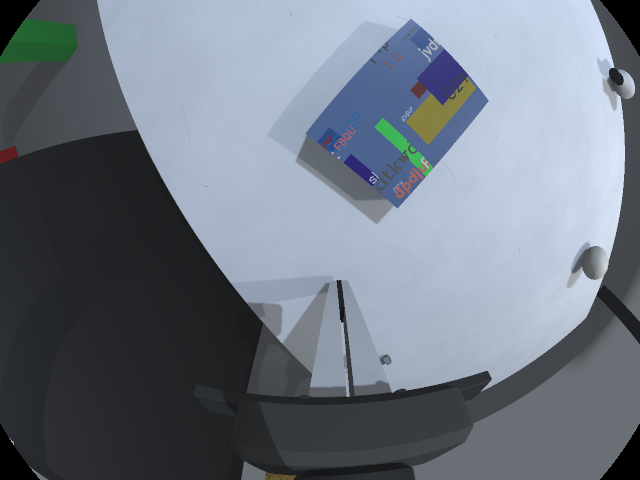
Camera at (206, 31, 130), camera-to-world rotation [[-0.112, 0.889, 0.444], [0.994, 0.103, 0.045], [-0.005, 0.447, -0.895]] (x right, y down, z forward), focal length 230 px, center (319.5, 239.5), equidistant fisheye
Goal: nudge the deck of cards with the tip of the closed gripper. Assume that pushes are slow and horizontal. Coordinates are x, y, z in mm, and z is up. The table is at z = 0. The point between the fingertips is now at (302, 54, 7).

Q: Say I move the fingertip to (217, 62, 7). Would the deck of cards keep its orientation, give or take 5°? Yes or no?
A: Yes

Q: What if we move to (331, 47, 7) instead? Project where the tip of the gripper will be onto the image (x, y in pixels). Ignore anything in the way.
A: (323, 316)

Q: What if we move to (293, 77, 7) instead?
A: (374, 279)

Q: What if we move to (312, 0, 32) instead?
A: (252, 315)
